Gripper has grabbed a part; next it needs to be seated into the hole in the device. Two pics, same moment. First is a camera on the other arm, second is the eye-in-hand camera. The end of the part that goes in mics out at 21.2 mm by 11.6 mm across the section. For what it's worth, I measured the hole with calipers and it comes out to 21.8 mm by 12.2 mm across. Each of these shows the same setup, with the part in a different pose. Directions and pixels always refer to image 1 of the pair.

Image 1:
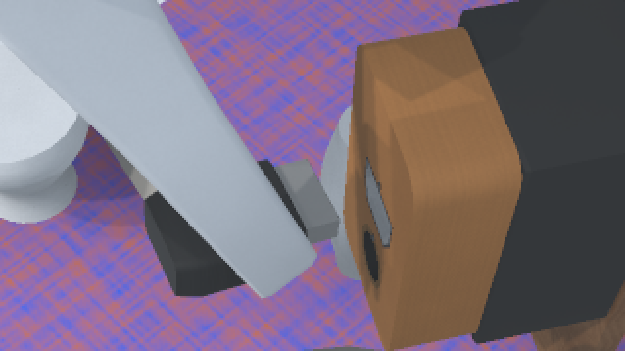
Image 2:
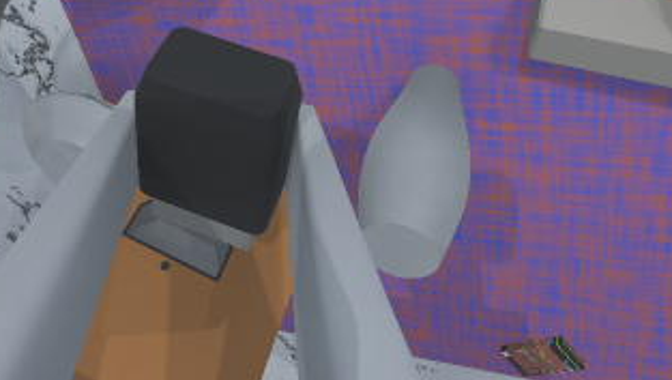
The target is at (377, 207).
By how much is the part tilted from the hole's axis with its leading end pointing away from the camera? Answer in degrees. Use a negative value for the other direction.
9.3

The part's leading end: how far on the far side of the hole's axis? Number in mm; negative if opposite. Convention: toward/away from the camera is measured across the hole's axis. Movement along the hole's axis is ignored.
1.6

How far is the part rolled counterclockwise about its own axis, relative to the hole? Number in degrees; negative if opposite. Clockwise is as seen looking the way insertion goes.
0.9

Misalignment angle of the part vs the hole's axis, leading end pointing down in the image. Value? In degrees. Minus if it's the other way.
-4.4

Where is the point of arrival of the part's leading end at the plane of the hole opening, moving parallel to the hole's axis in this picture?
(373, 193)

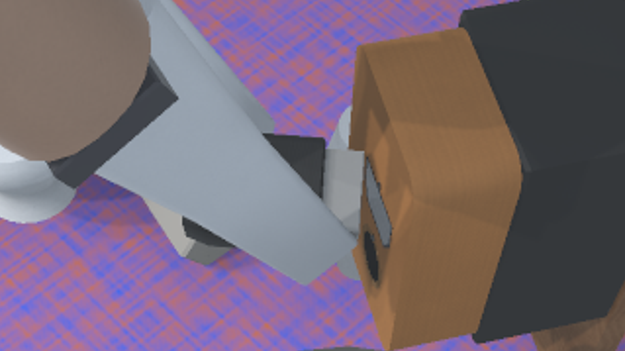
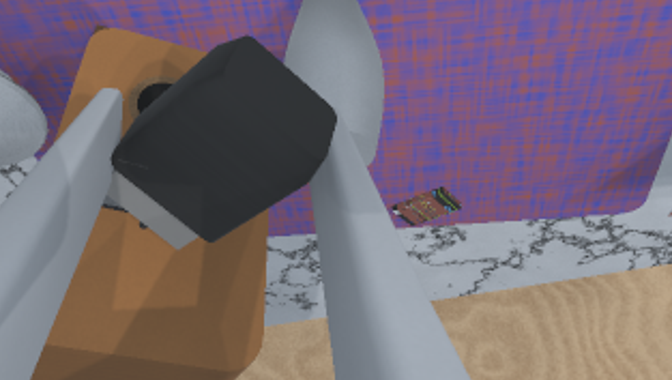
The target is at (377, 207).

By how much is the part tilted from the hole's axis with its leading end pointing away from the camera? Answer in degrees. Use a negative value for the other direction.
-10.2

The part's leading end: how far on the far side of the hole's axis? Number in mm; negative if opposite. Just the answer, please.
-4.9

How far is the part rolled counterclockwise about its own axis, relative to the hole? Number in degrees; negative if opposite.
-17.3

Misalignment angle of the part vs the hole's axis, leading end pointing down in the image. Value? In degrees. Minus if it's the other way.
15.1

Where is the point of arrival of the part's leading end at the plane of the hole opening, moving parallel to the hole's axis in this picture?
(379, 196)

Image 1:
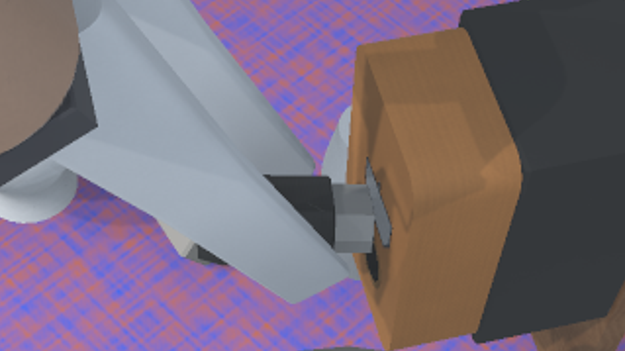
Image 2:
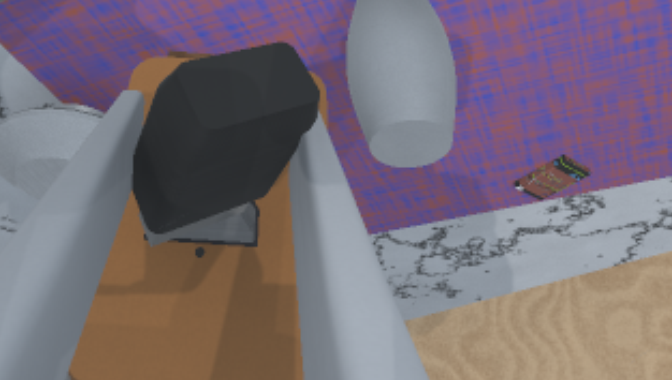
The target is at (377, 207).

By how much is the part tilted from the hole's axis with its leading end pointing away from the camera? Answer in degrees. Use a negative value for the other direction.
-6.9

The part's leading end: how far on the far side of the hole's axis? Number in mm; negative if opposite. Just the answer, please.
-2.2

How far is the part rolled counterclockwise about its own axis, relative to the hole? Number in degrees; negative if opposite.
30.6

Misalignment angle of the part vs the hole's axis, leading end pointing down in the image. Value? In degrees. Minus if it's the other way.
11.3

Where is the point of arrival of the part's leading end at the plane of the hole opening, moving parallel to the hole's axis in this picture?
(381, 218)

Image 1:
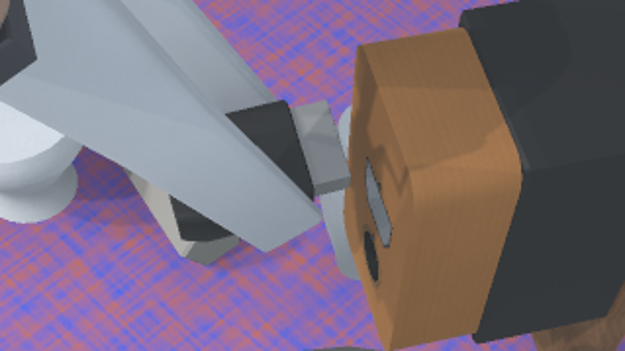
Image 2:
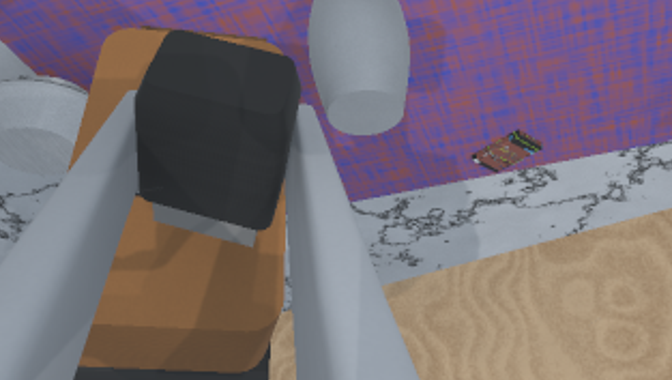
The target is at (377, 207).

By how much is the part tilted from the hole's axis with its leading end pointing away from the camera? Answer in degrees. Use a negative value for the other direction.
-1.3

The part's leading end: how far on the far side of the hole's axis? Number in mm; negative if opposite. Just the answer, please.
-4.3

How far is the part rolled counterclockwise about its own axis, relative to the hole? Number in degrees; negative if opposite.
-13.0

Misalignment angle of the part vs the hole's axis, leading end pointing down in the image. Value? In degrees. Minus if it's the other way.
-3.2

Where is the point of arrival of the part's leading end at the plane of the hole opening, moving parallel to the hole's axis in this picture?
(370, 142)

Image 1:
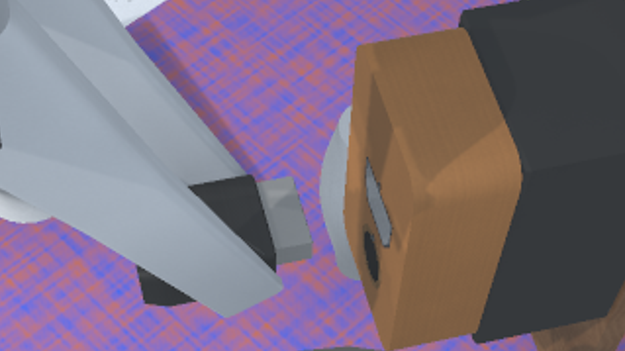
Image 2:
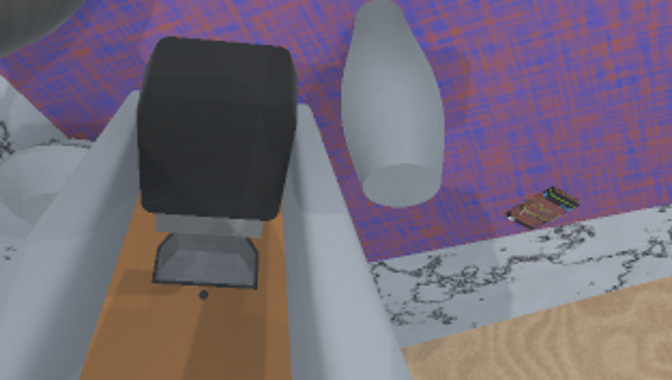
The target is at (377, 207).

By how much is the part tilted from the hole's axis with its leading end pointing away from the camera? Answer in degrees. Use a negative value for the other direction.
0.0

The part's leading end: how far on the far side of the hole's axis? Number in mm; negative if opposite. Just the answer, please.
0.0

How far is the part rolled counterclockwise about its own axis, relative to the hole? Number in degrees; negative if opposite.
0.0

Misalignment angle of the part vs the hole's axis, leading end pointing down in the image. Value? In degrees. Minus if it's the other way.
0.0

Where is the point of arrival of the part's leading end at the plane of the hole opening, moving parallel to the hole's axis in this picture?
(377, 207)

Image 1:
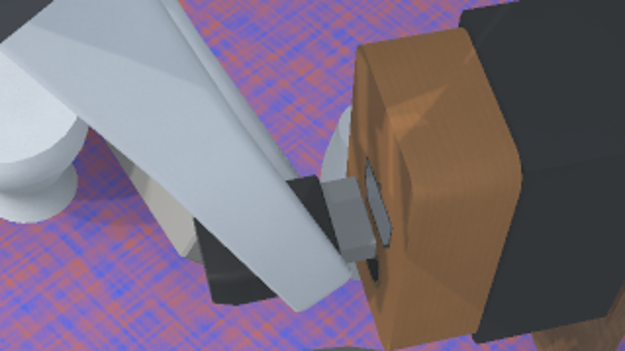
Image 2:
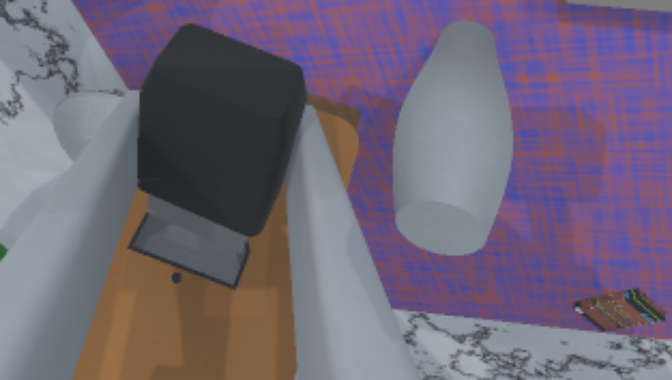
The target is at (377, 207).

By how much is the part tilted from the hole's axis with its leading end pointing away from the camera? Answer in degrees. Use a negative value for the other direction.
-1.9

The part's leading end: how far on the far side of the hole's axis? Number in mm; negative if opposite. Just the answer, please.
4.2

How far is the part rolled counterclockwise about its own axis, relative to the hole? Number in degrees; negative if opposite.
-2.8

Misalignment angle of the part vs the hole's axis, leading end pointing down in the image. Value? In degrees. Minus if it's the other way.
-0.7

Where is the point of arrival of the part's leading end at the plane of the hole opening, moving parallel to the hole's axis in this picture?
(376, 219)
